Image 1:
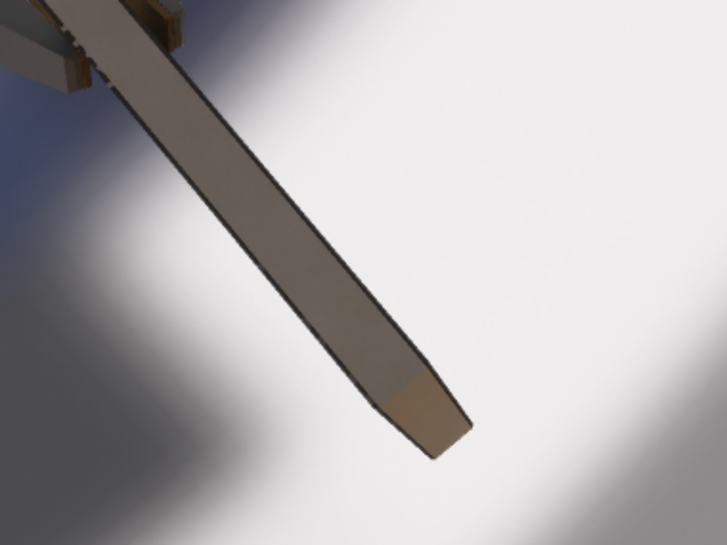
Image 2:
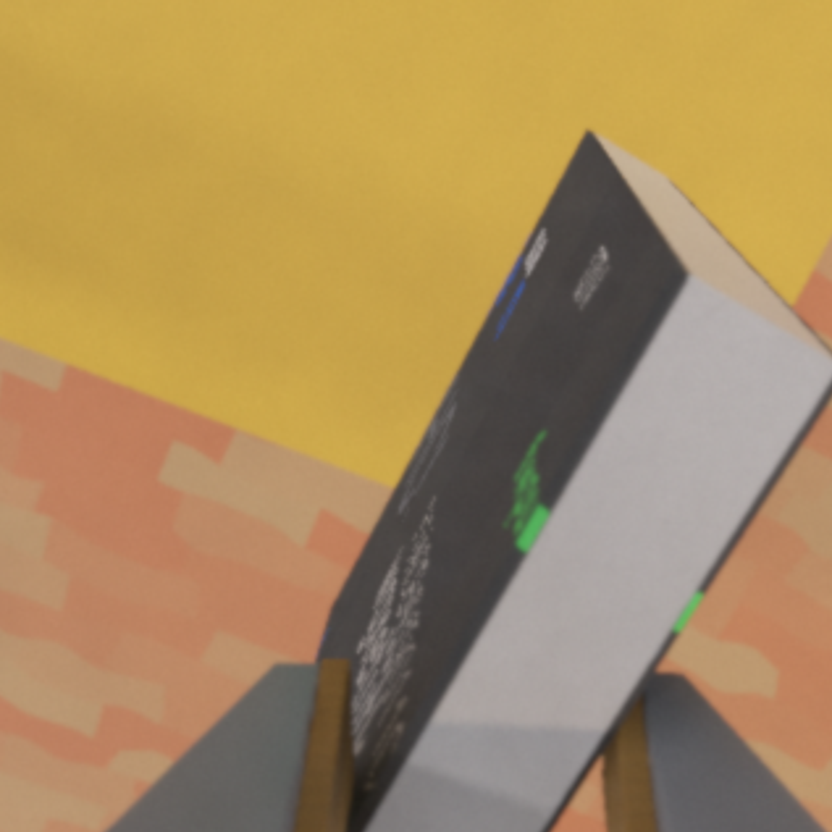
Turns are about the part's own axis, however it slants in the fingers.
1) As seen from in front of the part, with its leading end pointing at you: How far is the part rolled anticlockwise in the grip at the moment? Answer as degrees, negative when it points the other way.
+27
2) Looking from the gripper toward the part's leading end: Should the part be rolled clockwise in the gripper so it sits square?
No
